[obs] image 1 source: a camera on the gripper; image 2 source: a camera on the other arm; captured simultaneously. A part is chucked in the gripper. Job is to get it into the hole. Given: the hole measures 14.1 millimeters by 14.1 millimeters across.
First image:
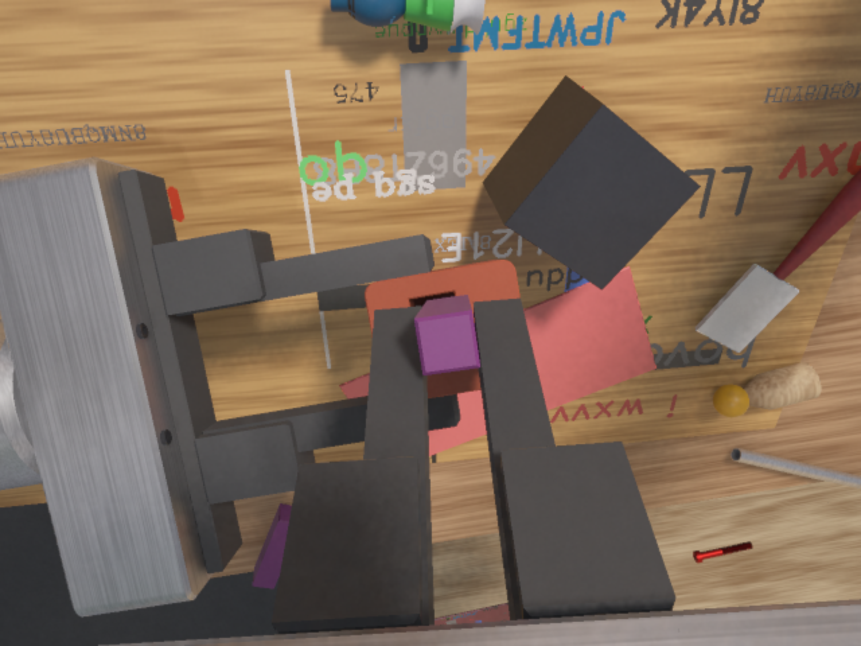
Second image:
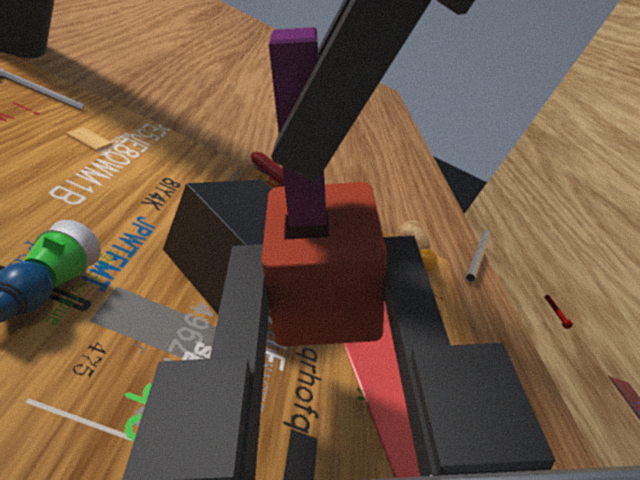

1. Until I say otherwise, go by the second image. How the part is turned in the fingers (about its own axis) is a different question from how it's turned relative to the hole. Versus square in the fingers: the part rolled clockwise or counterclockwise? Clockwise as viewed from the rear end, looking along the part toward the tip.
Counterclockwise
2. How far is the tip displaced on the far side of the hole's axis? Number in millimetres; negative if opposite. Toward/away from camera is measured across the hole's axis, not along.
4.6
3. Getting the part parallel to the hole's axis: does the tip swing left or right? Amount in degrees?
0°
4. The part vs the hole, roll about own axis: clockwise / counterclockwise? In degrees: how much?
Clockwise, 1°
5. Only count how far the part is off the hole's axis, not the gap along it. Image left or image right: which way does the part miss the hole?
Image right
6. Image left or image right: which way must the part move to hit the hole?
Image left
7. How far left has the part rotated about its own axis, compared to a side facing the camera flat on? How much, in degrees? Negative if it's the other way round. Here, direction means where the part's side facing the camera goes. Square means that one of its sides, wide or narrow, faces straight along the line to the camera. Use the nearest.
3
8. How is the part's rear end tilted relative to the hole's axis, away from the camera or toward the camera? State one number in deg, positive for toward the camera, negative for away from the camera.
0
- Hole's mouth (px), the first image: [435, 318]
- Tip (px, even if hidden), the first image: [450, 317]
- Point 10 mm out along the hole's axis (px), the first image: [434, 321]
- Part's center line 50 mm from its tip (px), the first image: [447, 338]
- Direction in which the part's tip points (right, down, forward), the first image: [0.05, -0.12, 0.99]
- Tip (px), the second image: [308, 216]
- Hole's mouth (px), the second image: [306, 225]
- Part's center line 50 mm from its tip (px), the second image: [296, 67]
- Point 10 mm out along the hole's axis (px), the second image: [304, 199]
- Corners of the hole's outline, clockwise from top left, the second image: [285, 214], [326, 212], [328, 236], [284, 238]
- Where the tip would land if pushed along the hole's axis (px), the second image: [308, 217]
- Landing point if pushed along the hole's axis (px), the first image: [450, 317]
